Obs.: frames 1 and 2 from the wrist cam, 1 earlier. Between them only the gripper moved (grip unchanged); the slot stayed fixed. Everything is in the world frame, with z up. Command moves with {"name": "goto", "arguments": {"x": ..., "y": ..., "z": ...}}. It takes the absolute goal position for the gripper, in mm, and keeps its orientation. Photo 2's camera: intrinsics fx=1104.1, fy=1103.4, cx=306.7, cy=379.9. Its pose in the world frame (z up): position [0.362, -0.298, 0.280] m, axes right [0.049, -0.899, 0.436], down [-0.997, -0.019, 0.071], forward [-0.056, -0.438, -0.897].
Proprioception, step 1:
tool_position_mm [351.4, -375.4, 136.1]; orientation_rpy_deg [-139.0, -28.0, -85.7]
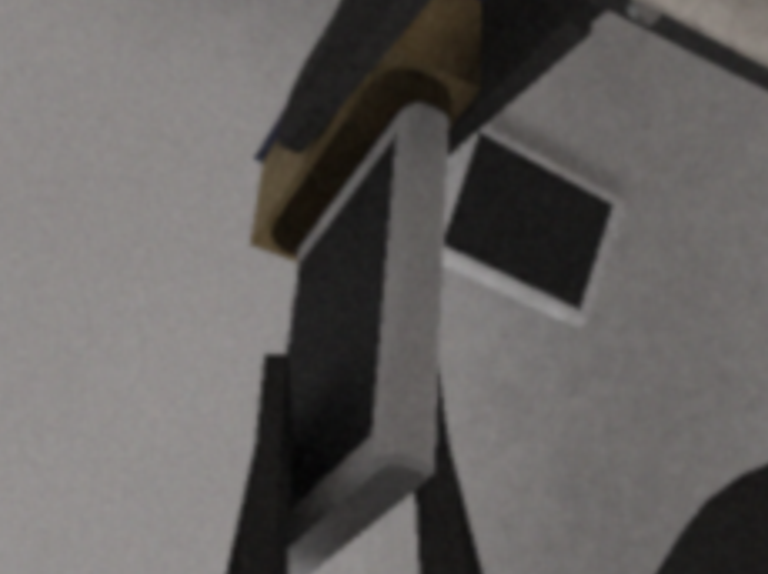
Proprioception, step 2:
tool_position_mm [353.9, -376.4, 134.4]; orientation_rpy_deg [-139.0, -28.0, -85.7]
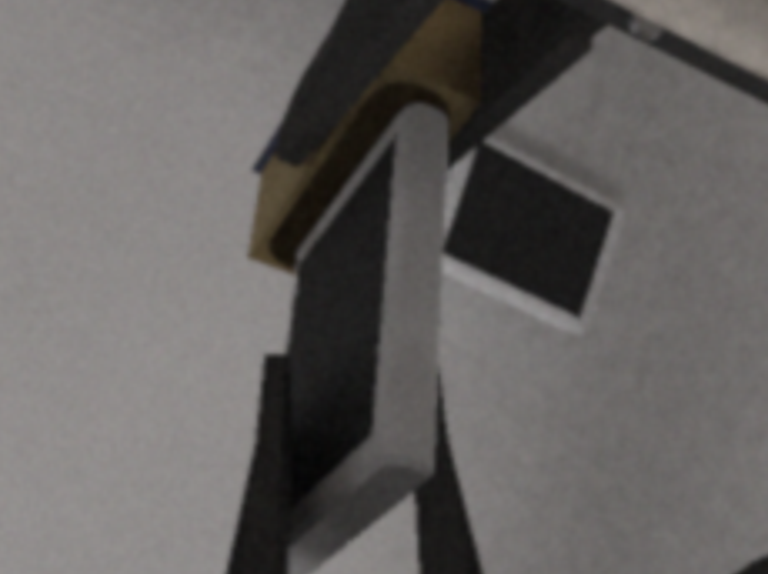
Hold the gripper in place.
{"name": "goto", "arguments": {"x": 353.9, "y": -376.4, "z": 134.4}}

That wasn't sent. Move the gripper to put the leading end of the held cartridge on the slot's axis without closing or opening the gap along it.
{"name": "goto", "arguments": {"x": 354.1, "y": -374.1, "z": 133.3}}

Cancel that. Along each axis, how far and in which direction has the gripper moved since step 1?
[2.5, -1.0, -1.7]
